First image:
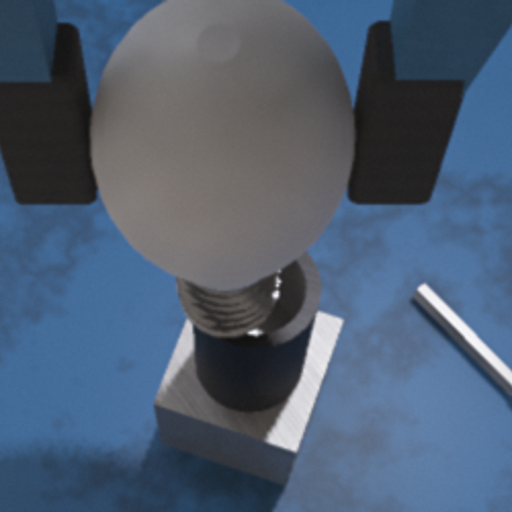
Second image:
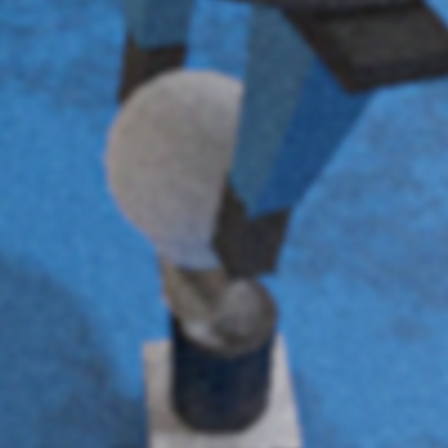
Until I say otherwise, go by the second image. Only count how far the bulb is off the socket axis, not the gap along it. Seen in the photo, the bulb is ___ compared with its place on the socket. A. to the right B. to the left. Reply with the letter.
B
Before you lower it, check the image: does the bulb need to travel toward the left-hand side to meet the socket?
No
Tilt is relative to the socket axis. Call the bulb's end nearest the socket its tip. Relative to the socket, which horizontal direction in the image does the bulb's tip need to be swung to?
Left
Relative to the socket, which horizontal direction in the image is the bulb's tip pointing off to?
Right
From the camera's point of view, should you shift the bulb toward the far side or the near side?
The near side
